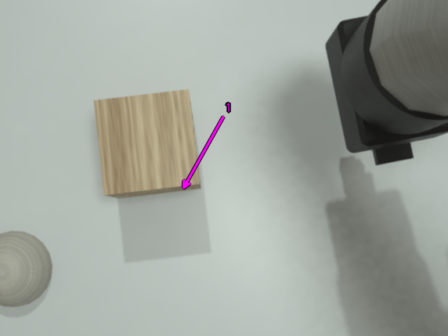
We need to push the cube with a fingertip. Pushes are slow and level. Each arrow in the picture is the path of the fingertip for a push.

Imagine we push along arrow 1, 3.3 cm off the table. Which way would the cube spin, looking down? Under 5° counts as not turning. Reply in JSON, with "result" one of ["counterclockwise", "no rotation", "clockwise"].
{"result": "clockwise"}
